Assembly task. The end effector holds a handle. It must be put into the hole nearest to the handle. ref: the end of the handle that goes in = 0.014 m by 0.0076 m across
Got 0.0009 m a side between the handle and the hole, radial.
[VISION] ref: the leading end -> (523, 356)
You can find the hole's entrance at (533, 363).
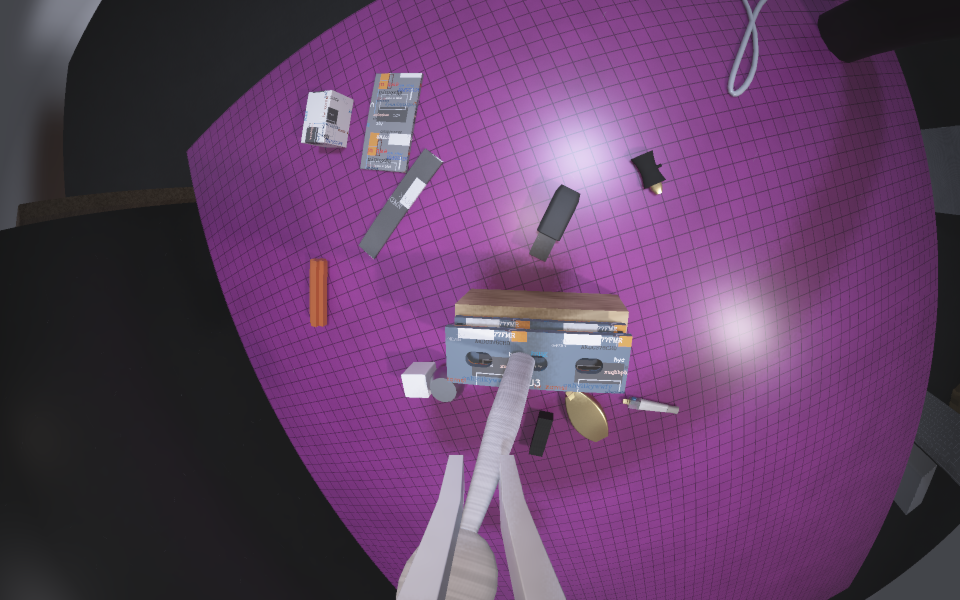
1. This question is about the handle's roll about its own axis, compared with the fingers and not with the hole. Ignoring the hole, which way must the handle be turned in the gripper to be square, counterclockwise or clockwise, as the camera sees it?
It must be turned counterclockwise in the gripper.
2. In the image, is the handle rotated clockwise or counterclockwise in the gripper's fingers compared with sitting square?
clockwise
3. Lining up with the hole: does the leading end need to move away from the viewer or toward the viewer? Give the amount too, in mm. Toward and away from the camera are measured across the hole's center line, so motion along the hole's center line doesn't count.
away, 5 mm
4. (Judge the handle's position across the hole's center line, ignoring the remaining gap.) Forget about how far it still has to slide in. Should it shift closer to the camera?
No
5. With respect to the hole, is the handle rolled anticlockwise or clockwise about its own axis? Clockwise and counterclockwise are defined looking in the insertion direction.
clockwise
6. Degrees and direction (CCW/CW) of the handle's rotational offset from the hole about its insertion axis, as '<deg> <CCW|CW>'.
10 CW
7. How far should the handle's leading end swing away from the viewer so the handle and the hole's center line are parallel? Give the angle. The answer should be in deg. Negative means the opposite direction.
10
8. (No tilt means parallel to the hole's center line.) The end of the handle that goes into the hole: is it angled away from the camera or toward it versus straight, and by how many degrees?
Toward the camera, 10°
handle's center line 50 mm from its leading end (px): (505, 417)
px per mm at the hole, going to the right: 1.8
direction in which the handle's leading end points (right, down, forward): [0.25, -0.40, 0.88]
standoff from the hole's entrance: 4 mm
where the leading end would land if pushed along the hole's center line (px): (524, 353)
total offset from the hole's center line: 8 mm
